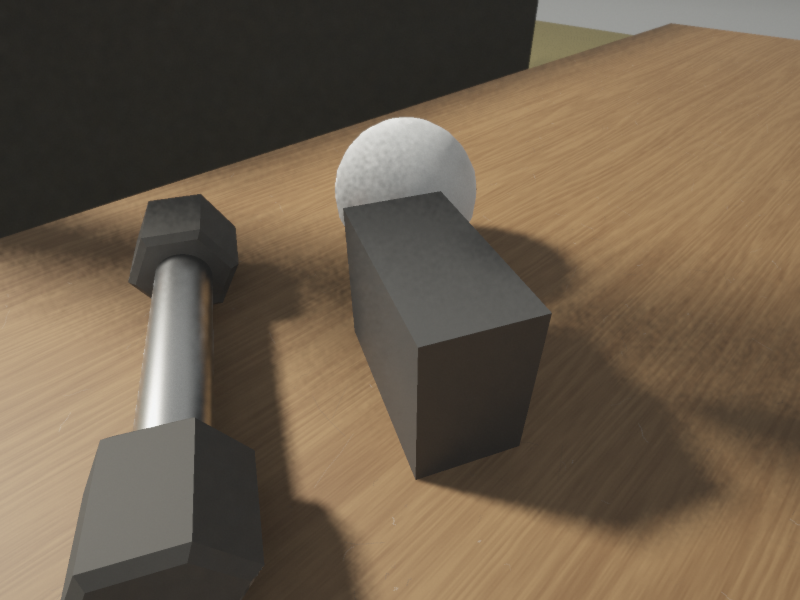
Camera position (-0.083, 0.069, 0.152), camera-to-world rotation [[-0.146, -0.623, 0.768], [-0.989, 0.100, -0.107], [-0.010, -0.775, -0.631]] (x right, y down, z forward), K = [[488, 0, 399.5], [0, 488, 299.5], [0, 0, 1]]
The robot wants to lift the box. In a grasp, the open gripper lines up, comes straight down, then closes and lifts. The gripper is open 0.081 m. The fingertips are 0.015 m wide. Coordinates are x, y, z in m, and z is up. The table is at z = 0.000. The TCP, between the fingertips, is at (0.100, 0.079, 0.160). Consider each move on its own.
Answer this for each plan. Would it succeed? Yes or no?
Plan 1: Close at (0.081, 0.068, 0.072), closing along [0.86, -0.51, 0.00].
No
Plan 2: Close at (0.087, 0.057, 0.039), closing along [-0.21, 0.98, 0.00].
Yes
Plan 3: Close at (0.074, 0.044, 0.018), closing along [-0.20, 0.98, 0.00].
Yes
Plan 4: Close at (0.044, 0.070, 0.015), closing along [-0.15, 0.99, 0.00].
No
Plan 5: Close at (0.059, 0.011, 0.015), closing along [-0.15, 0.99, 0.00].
No
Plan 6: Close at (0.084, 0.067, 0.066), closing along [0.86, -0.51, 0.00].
No
